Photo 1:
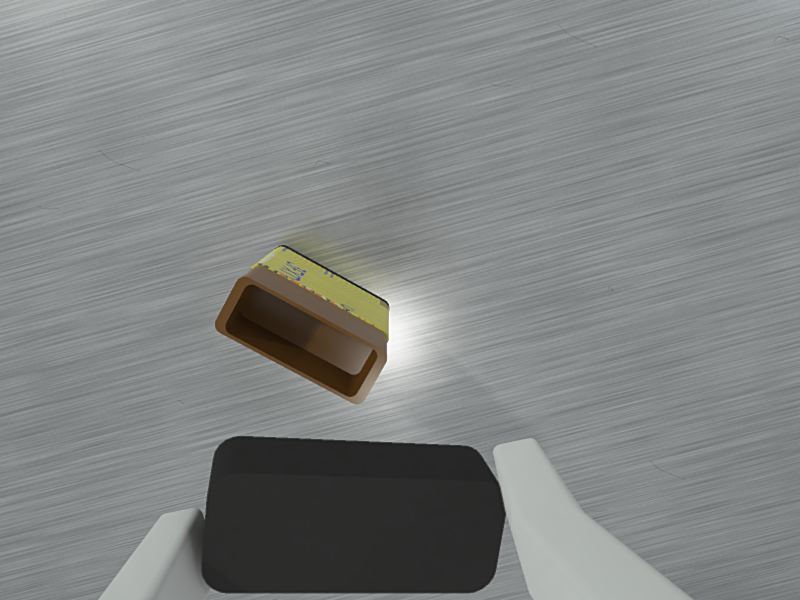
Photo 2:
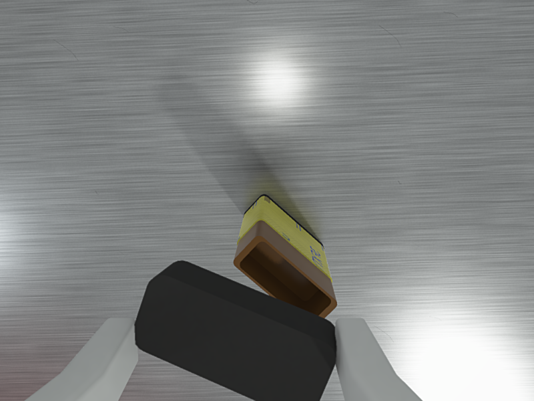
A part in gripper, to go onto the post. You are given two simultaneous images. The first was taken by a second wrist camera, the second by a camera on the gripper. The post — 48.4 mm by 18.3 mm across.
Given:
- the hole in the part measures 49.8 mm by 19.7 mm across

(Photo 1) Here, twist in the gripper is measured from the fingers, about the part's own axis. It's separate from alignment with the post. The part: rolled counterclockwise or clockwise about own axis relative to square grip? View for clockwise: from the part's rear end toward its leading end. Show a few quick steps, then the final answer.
Across its leading end, its midline runs from (210, 490) to (478, 497)
Square in the fingers, that would run from (216, 533) to (477, 455)
So it's rolled about 20° clockwise
=> Clockwise
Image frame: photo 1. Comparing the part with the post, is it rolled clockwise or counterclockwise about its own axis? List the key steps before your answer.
Across its leading end, its midline runs from (210, 490) to (478, 497)
Matched to the post, that would run from (225, 441) to (462, 541)
So it's rolled about 22° counterclockwise
=> Counterclockwise
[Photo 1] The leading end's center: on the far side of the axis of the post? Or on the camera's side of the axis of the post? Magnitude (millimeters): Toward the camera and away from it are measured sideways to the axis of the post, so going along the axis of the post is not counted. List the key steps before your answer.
Photo 1: leading end at (349, 493), post at (301, 341)
Photo 2: leading end at (242, 324), post at (285, 283)
Let g be the gap along the axis, d the offset away from photo 1's camera, and s the offset to the right in photo 1
s ≈ 20.2 mm
In photo 1 it looks 22.8 mm out along the axis: 0.27 g + 0.95 d - 0.18 s = 22.8
In photo 2 it looks 11.4 mm out along the axis: 0.4 g - 0.79 d - 0.47 s = 11.4
Solving: g = 68.7 mm, d = 8.3 mm
=> 8.3 mm to the far side
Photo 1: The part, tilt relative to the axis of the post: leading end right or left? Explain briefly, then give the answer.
Leading end at (349, 493)
10 mm back along its center line: (355, 521)
If it were straight, that would be at (346, 518)
The difference has a component of 9.3 px right
At about 5.46 px/mm, that's 9.3 / 5.46 = 1.7 mm
Its rear end leans asin(1.7 / 10) = 10° that way, so its leading end points left
=> Left
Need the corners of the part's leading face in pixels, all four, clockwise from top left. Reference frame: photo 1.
(214, 433), (487, 445), (470, 547), (206, 544)
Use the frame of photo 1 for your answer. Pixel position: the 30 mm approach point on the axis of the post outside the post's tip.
(287, 371)
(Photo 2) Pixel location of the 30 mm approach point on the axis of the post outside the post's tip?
(286, 315)
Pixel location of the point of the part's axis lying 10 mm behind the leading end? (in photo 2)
(235, 338)
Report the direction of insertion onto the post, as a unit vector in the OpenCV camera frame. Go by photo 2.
[0.02, -0.24, 0.97]
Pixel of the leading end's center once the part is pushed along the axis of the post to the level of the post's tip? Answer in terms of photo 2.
(254, 246)
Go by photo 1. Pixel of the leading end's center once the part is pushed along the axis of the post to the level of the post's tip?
(361, 387)
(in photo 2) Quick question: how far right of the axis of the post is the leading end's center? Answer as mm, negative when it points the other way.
-14.4
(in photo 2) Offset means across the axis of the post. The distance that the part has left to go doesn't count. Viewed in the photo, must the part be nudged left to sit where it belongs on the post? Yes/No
No
